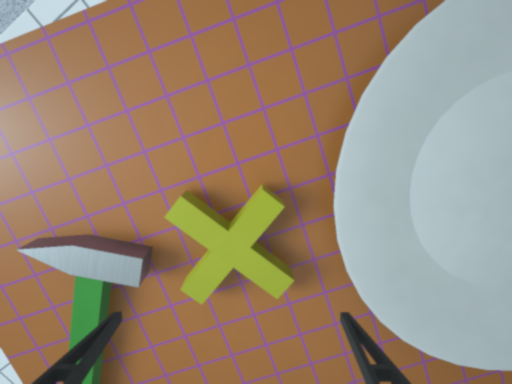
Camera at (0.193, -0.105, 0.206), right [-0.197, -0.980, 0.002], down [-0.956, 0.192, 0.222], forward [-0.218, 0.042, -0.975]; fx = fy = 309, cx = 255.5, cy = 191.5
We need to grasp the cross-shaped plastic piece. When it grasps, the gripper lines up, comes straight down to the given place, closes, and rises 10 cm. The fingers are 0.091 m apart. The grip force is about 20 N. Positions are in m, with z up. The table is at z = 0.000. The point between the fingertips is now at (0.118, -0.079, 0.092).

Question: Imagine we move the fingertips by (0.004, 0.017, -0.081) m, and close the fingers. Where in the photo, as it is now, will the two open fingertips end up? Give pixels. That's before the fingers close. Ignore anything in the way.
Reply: (146, 240) and (281, 241)

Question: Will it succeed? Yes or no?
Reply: Yes
